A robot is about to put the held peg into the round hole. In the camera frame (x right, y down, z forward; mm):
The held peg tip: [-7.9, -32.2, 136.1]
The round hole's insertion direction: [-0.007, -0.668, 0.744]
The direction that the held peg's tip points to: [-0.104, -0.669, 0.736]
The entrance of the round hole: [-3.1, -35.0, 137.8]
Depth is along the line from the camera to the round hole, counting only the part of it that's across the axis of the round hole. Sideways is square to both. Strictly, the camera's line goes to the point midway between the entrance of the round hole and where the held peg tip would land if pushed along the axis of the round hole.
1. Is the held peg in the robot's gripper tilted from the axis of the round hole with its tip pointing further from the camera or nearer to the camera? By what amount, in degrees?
0 degrees
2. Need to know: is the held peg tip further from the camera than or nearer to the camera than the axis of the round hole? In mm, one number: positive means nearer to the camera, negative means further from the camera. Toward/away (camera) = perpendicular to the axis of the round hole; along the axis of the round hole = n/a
-1.3
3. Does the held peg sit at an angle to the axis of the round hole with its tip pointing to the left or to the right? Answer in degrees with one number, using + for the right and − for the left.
-6
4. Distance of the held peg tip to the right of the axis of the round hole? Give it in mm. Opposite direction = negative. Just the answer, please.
-4.7
